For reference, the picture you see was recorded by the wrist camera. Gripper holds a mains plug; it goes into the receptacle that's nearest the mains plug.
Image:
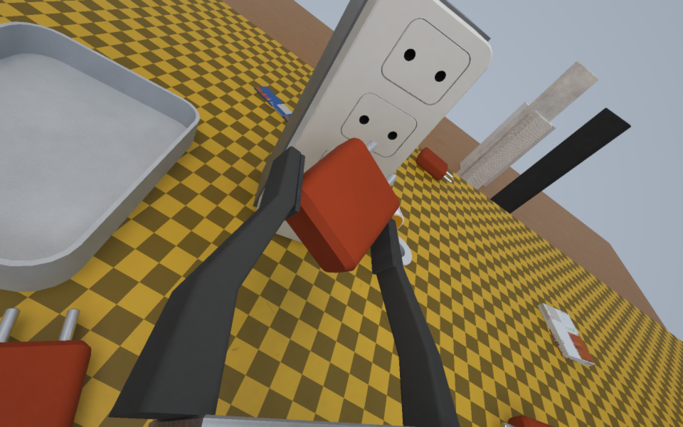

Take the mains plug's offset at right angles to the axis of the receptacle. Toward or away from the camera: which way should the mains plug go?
Toward the camera
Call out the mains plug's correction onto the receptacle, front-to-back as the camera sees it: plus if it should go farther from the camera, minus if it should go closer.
-2.8 mm
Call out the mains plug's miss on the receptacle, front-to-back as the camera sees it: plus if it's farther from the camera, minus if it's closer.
+2.8 mm
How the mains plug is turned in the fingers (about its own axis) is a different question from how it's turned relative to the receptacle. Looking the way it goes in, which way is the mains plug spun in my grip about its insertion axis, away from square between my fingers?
Counterclockwise
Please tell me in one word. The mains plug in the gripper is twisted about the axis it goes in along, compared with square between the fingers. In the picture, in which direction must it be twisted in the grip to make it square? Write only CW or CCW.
CW
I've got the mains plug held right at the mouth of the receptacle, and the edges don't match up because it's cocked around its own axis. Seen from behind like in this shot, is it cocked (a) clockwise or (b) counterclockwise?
a
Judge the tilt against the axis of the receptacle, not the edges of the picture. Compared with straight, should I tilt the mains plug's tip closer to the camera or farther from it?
Closer to the camera.
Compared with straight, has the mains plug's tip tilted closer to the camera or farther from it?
Farther from the camera.
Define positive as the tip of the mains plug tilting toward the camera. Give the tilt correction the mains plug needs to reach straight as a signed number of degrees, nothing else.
12
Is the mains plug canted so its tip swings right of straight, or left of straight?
Right
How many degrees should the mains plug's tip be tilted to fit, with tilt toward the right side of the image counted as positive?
-30°
